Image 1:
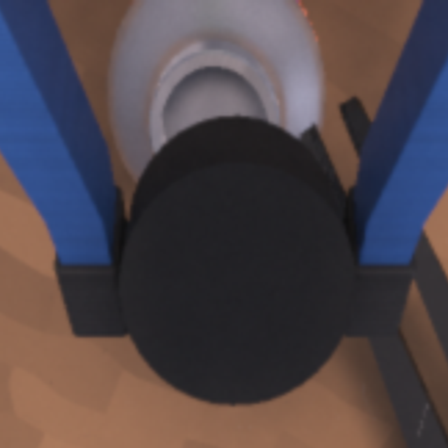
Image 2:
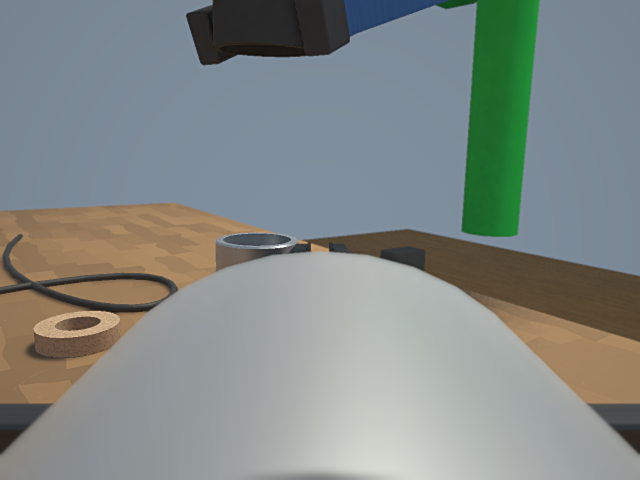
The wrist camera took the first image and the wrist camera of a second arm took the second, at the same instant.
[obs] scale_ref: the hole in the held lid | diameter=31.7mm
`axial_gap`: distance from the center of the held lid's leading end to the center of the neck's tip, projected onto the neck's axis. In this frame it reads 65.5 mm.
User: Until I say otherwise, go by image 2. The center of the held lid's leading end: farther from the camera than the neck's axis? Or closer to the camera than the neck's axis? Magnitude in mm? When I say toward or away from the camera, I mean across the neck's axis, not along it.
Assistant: Closer, 3 mm

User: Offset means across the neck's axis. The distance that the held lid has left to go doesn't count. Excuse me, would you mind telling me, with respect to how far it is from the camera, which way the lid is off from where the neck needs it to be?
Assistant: Too near the camera

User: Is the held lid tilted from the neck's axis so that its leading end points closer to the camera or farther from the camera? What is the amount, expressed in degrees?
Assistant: Farther, 2.8 degrees

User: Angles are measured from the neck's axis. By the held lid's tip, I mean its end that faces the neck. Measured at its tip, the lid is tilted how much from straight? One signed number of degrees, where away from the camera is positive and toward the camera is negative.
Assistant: +2.8°
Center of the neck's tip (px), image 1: (214, 135)
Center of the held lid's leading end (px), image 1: (233, 241)
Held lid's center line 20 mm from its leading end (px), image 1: (237, 295)
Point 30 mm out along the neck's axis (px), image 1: (211, 175)
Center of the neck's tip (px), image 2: (257, 239)
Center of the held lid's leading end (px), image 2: (266, 51)
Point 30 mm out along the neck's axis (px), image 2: (256, 156)
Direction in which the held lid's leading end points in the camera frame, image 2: [-0.03, 0.97, 0.23]
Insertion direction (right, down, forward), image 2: [-0.02, 0.98, 0.18]
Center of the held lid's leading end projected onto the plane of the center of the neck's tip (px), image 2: (266, 240)
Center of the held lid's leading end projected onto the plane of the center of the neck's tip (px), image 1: (233, 136)

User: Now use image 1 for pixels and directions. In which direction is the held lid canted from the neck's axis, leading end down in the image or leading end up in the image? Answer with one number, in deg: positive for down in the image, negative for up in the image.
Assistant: -2.1
